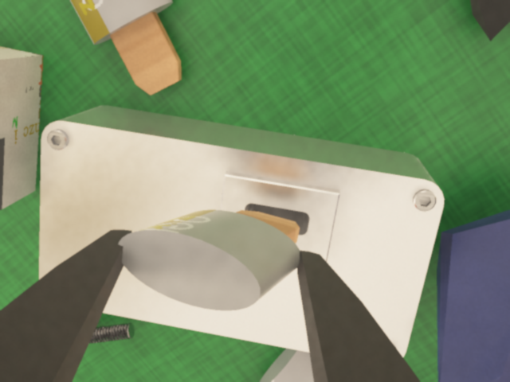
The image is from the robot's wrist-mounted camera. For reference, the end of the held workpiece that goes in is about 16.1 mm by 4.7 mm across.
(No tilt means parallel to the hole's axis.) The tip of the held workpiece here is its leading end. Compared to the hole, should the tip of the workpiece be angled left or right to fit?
Left.
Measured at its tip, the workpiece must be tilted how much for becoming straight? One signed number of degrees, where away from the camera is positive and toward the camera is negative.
-4°
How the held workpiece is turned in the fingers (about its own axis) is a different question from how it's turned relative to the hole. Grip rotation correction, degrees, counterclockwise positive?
+2°
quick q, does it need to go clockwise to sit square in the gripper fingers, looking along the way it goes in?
no
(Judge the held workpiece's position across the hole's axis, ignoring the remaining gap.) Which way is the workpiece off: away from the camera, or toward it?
toward
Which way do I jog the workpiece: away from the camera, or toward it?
away
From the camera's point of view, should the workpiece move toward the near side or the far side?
Toward the far side.
